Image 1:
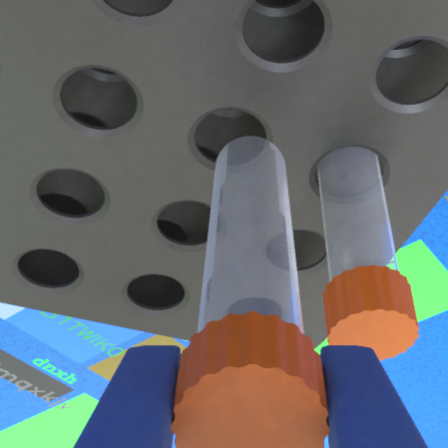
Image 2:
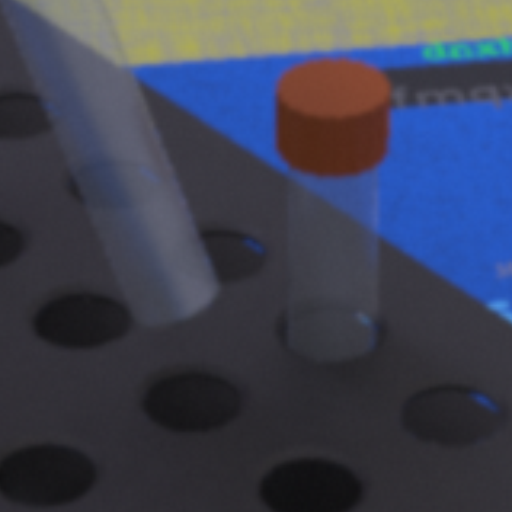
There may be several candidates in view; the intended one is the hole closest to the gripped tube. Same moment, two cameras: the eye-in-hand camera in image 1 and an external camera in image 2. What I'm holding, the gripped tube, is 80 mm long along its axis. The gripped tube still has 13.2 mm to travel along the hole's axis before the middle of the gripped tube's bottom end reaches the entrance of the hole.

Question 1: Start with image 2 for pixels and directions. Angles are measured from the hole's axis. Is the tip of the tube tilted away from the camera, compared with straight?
No
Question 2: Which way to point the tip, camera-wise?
Away from the camera.
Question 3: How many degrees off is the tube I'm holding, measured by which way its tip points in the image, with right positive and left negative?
19°
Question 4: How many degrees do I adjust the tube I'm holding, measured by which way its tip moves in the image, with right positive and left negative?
-19°
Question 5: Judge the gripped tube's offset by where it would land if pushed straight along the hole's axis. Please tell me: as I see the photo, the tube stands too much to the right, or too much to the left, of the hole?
Too much to the left
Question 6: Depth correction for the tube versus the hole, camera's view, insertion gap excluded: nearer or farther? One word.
nearer
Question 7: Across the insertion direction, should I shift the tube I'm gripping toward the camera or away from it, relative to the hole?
I should shift it toward the camera.
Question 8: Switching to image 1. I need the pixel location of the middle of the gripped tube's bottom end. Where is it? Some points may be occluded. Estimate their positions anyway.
(250, 168)
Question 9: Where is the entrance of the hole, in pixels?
(230, 141)
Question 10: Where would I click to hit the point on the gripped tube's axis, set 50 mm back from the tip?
(250, 293)
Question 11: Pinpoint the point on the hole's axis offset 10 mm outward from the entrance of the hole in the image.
(230, 173)
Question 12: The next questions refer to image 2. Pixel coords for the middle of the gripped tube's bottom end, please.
(178, 307)
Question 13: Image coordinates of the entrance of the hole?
(192, 397)
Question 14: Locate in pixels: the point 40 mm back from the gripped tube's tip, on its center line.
(82, 76)
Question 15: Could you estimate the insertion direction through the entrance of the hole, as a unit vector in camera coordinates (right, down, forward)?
[0.00, 0.74, 0.67]
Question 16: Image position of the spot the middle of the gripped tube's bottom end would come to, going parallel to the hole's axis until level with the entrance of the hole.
(181, 376)
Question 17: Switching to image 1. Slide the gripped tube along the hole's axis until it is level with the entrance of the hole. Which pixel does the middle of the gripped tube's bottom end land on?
(249, 125)
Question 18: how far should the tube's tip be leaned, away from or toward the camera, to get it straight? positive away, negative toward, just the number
-22°
